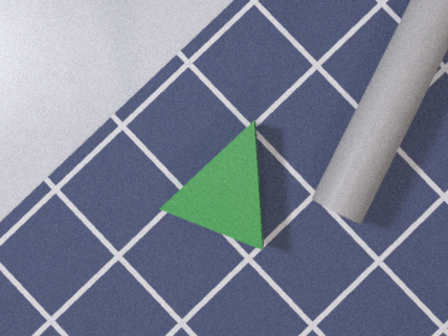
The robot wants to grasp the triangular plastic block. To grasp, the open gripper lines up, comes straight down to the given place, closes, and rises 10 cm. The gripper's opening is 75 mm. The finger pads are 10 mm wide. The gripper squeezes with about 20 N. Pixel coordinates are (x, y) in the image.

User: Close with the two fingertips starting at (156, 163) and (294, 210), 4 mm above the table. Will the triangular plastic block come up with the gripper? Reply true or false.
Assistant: true
